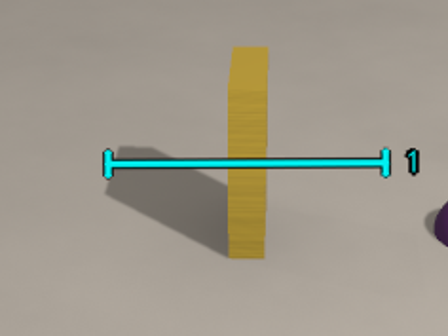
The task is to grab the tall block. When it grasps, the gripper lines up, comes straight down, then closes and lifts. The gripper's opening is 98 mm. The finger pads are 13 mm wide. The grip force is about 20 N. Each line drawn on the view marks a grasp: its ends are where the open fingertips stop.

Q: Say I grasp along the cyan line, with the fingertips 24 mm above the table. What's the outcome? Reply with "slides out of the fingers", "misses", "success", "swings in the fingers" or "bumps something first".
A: success
